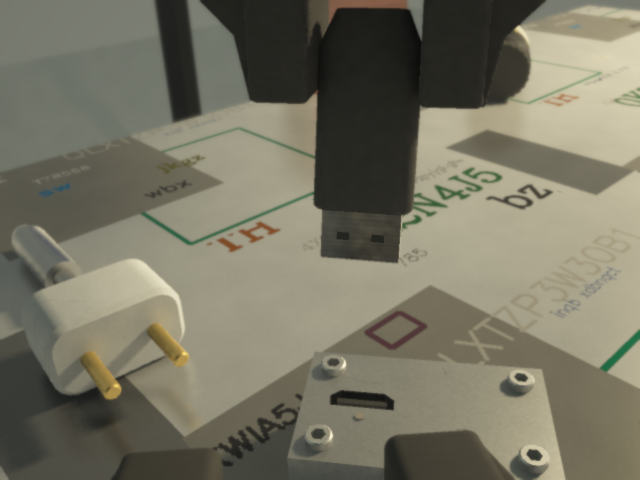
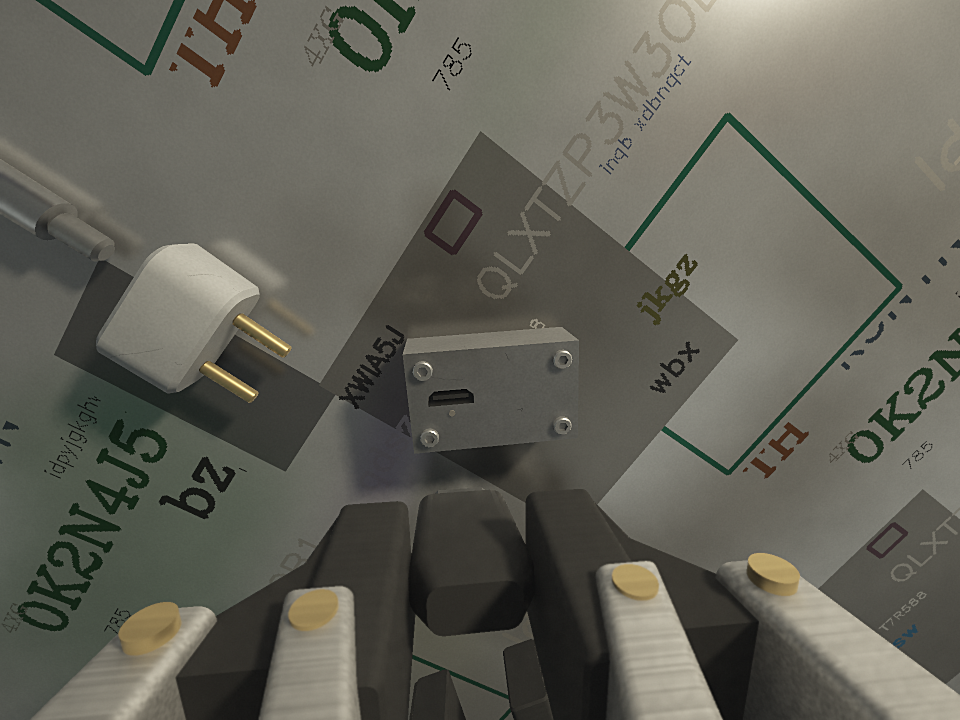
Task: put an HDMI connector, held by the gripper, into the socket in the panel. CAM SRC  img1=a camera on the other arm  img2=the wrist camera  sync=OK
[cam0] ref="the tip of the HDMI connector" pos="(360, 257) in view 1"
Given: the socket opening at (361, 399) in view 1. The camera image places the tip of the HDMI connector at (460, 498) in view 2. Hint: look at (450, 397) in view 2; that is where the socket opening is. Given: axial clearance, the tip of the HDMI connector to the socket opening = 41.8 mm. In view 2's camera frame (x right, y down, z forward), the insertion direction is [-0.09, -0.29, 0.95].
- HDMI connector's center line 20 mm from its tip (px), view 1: (366, 146)
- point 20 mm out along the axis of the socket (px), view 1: (362, 328)
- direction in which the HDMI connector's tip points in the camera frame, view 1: [-0.04, 0.97, 0.22]
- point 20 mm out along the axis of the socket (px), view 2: (452, 425)
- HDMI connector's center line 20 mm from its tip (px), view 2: (465, 534)
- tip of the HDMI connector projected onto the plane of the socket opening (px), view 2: (454, 419)
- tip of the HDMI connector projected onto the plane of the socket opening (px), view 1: (360, 425)
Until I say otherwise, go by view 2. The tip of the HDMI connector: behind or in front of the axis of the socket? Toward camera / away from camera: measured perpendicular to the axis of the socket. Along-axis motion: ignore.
behind
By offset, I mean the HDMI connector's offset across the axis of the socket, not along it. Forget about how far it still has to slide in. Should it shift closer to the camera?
Yes
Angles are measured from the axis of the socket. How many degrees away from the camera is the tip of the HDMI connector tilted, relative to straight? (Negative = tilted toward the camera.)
17°
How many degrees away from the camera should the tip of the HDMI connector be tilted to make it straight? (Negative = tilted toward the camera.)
-17°
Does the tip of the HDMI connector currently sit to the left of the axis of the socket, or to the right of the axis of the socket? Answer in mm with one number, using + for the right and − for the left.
0
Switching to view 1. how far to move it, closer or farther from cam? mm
farther, 8 mm
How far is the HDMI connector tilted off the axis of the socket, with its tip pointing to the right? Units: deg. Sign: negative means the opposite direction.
-3
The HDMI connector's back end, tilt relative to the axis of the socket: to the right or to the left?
right
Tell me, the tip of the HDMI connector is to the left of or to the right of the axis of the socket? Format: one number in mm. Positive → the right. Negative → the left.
0
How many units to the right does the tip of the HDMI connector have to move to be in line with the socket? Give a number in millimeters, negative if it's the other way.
0
